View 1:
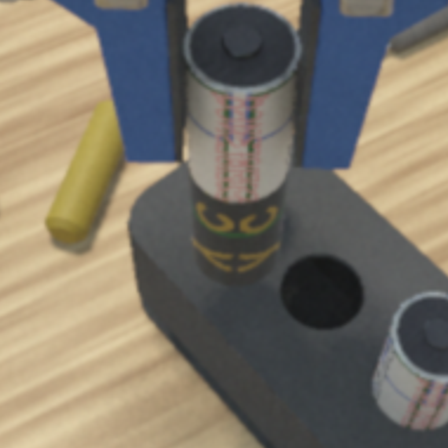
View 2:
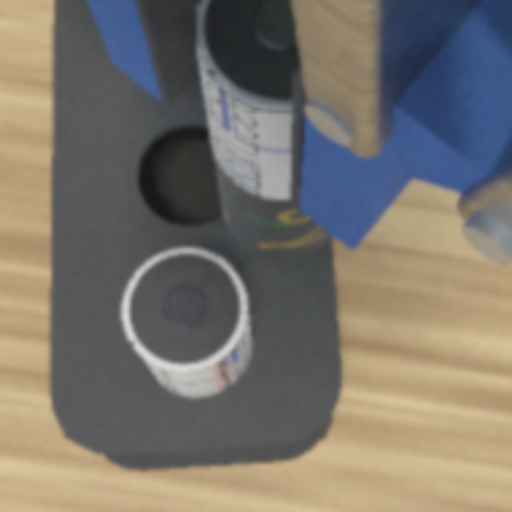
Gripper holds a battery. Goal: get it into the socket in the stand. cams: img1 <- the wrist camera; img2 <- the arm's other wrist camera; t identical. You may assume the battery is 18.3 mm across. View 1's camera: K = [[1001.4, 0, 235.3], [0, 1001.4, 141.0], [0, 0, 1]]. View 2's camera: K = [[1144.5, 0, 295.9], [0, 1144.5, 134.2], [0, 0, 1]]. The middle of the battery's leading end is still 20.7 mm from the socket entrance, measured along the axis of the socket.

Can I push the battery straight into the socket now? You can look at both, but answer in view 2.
No. Shift the battery 0.014 m to the left and 0.014 m away from the viewer. Then push it straight in.
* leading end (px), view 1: [236, 247]
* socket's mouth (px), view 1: [322, 290]
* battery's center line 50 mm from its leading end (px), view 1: [240, 103]
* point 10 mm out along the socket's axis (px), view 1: [326, 270]
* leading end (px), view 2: [281, 204]
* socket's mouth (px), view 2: [191, 174]
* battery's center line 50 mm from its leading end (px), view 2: [282, 81]
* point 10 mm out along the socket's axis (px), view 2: [187, 155]
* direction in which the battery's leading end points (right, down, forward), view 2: [-0.02, 0.34, 0.94]
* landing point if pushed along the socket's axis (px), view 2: [280, 238]
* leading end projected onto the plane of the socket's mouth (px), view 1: [234, 291]
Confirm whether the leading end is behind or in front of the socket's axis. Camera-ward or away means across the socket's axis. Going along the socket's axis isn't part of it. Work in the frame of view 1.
in front
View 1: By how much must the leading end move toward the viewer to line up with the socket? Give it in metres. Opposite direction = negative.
-0.003
